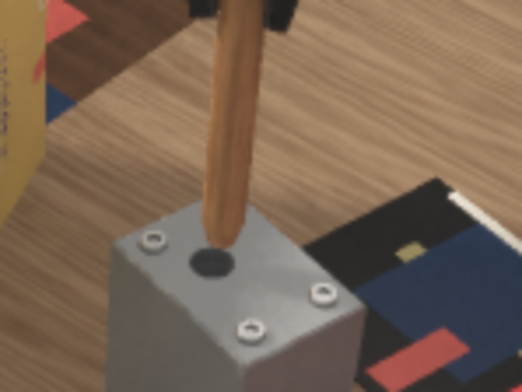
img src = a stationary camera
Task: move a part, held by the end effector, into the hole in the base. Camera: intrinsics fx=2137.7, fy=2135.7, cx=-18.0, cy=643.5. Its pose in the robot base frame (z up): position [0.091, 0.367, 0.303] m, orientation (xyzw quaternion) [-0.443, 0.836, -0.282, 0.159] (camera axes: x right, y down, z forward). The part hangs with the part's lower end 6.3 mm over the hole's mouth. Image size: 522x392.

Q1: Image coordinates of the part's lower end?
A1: [221, 239]

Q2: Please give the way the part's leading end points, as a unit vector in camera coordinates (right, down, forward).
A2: [0.02, 0.61, 0.79]

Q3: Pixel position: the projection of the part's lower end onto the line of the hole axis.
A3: [214, 236]

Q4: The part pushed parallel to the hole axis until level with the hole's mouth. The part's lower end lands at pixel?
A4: [218, 266]

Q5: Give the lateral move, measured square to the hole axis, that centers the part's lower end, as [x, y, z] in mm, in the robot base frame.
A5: [1.3, 0.4, 0.0]

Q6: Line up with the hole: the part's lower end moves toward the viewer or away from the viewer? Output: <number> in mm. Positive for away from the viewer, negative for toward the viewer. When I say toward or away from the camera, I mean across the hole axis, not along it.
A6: 1

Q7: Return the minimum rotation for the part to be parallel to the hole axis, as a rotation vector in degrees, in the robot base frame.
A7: [0, 0, 0]

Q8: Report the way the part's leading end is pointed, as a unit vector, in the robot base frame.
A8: [0.00, 0.00, -1.00]

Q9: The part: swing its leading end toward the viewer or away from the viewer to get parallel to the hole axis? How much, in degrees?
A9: 0.0°

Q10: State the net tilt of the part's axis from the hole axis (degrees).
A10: 0.0°
